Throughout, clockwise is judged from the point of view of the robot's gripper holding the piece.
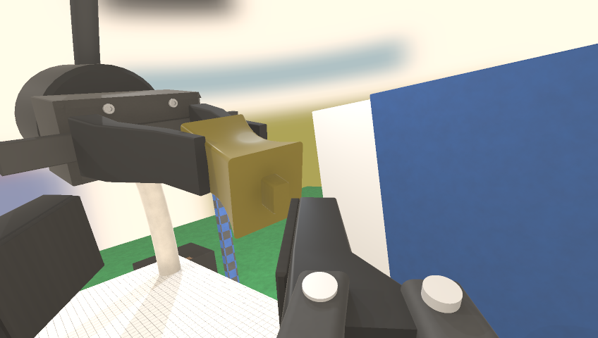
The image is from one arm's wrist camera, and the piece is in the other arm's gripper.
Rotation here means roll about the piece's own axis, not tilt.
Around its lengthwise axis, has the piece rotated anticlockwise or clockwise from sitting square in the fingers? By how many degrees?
Clockwise, 5°
